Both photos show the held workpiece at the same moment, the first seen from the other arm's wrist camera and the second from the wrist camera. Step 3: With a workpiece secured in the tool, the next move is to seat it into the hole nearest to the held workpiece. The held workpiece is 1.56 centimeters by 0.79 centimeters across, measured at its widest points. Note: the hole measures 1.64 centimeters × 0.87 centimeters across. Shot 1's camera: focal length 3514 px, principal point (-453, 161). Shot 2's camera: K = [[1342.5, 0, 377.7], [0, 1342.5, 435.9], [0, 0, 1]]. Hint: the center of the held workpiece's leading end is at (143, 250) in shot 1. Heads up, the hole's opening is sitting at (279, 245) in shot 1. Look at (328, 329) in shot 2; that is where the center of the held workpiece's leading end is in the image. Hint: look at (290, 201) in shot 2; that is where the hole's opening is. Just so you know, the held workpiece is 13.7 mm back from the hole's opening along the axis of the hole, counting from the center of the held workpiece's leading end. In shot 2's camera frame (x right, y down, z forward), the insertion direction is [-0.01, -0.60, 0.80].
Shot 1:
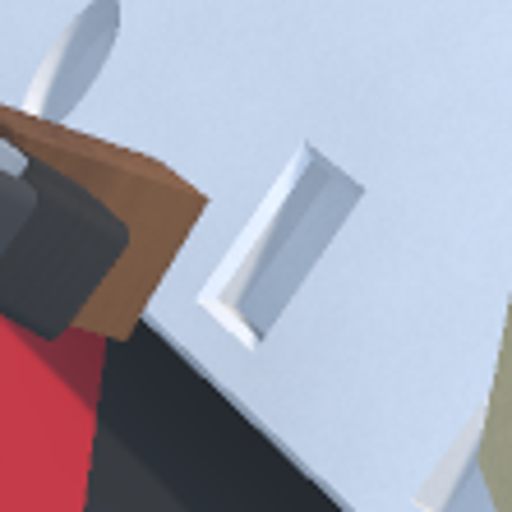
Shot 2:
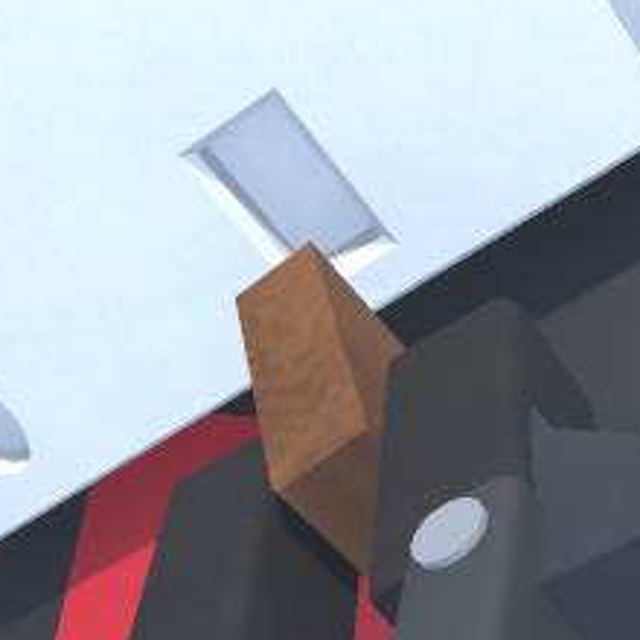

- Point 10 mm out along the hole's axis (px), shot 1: (207, 208)
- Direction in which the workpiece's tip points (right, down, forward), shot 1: [0.75, 0.22, 0.62]
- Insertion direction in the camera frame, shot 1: [0.78, 0.36, 0.51]
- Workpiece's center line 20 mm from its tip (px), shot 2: (370, 467)
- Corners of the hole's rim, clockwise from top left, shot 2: (195, 158), (272, 105), (381, 241), (306, 288)
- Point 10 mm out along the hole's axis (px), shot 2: (284, 255)
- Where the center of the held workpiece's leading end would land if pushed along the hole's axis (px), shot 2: (332, 250)
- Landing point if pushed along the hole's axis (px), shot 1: (242, 300)
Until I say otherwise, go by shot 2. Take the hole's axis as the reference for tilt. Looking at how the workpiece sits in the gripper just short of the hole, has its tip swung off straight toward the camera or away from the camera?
Its tip has swung 2.9° away from the camera.
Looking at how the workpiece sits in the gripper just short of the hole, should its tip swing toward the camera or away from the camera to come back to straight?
Its tip should swing 2.9° toward the camera.
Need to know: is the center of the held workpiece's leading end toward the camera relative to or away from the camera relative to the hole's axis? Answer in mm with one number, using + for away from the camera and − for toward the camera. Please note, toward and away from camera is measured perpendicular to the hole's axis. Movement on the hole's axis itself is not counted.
4.7
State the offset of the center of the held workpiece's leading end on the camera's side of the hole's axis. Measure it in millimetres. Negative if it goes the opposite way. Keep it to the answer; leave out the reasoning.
-4.7
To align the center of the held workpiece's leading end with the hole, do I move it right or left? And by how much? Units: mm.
Left, 4.2 mm
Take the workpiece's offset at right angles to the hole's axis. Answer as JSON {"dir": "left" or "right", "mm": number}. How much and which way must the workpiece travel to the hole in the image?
{"dir": "left", "mm": 4.2}
